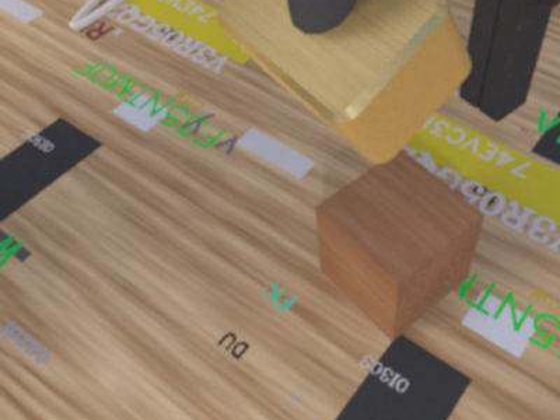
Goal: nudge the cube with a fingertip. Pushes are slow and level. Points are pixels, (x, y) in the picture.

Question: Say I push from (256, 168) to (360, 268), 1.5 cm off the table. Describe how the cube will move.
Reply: It slides, and turns counterclockwise by about 30° (seen from above).
